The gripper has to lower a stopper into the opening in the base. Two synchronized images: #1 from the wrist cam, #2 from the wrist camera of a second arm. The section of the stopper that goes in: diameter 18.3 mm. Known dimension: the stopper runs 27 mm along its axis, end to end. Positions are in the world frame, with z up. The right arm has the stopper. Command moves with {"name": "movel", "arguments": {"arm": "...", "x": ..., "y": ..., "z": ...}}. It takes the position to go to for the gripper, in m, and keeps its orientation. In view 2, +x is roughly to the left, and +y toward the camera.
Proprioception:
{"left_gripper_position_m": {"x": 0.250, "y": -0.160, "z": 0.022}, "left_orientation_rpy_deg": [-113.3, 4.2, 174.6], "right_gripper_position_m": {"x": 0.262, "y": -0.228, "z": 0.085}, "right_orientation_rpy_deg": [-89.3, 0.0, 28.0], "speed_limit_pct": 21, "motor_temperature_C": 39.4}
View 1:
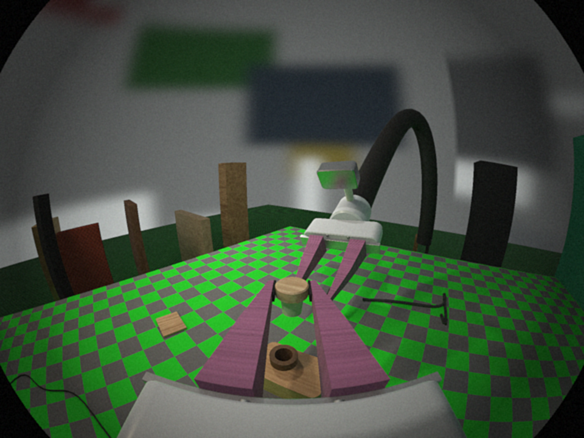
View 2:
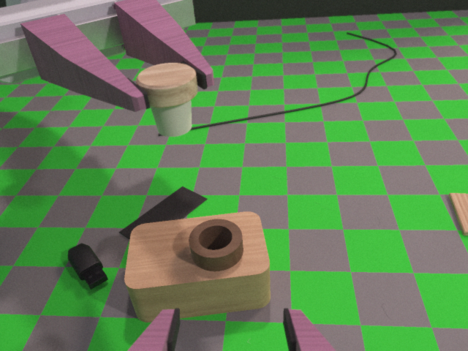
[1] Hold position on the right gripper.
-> {"name": "movel", "arguments": {"arm": "right", "x": 0.262, "y": -0.228, "z": 0.085}}

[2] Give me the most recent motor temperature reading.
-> 39.4 C

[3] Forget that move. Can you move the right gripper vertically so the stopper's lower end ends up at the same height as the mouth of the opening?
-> {"name": "movel", "arguments": {"arm": "right", "x": 0.262, "y": -0.228, "z": 0.015}}
